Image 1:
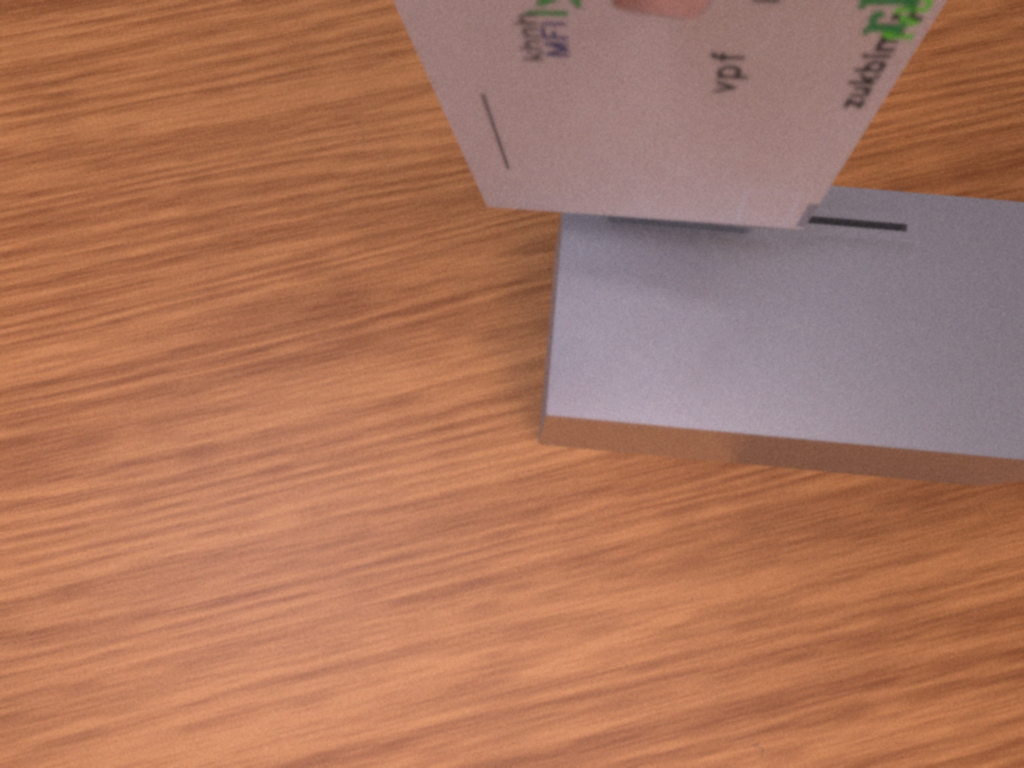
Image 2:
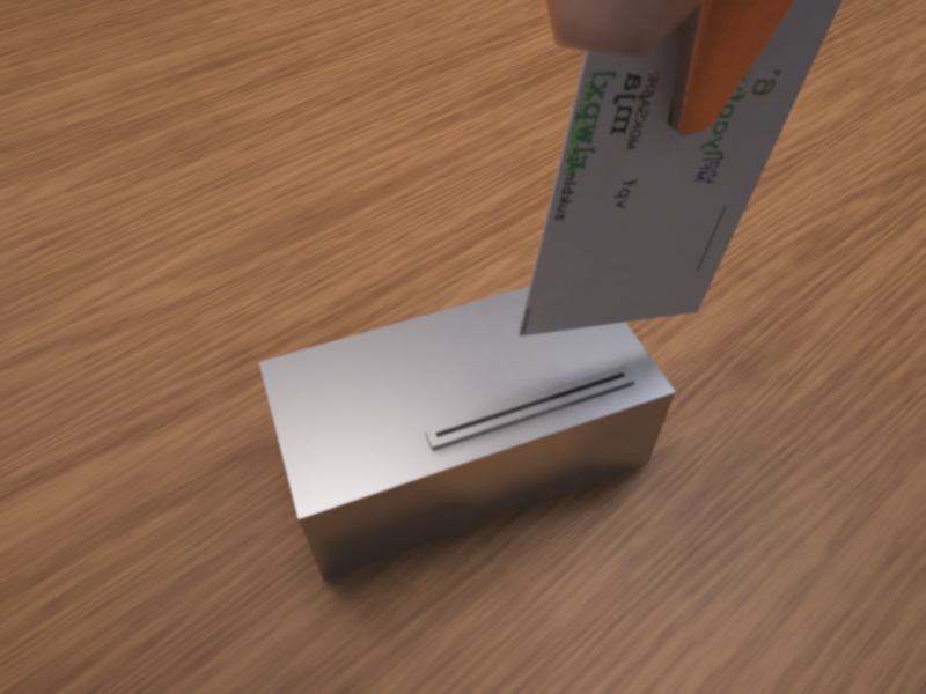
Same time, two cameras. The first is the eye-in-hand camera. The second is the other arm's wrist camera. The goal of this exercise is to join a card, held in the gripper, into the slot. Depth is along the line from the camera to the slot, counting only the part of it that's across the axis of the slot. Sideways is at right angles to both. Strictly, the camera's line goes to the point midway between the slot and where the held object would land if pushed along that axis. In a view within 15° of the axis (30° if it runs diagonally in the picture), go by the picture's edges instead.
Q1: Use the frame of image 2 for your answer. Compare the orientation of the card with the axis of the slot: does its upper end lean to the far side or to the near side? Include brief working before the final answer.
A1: If it were straight, the card would be seen about 43° from end-on
It's seen about 52° from end-on
Its upper end leans 52 - 43 = 9° to the far side, so its leading end points to the near side
=> far side
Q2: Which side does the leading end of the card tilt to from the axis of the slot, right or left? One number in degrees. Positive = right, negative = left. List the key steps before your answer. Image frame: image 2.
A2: Leading end at (611, 323)
50 mm back along its center line: (672, 153)
If it were straight, that would be at (648, 166)
The difference has a component of 22.9 px right
At about 4.75 px/mm, that's 22.9 / 4.75 = 4.8 mm
Its upper end leans asin(4.8 / 50) = 6° that way, so its leading end points left
=> -6
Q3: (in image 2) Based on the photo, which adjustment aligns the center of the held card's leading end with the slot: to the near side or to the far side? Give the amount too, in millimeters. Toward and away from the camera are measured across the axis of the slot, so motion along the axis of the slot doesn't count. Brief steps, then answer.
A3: Image 2: leading end at (611, 323), slot at (533, 403)
Image 1: leading end at (638, 215), slot at (763, 215)
Let g be the gap along the axis, d the offset away from image 2's camera, and s the offset to the right in image 2
s ≈ 16.3 mm
In image 2 it looks 24.0 mm out along the axis: 0.59 g + 0.81 d - 0.06 s = 24.0
In image 1 it looks -11.3 mm out along the axis: 0.54 g - 0.84 d + 0.03 s = -11.3
Solving: g = 12.3 mm, d = 21.9 mm
=> 21.9 mm to the near side
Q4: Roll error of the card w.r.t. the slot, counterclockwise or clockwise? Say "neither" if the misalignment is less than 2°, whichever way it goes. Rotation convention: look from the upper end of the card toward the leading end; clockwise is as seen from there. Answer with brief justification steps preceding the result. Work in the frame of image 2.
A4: Across its leading end, its midline runs from (523, 335) to (692, 312)
Matched to the slot, that would run from (525, 339) to (689, 309)
So it's rolled about 3° clockwise
=> clockwise
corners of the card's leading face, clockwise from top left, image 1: (495, 203), (794, 224), (794, 229), (494, 207)
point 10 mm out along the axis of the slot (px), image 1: (784, 189)
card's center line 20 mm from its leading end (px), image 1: (641, 157)
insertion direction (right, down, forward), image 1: [0.00, 0.23, 0.97]
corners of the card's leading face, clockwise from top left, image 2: (522, 334), (691, 311), (693, 313), (523, 336)
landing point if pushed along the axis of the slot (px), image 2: (604, 352)
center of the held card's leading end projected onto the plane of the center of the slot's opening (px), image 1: (627, 245)
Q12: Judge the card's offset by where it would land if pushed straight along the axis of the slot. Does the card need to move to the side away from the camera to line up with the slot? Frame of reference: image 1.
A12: Yes
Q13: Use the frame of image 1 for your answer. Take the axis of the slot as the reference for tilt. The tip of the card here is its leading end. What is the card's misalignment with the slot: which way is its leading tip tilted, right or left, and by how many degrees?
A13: Right, 7 degrees
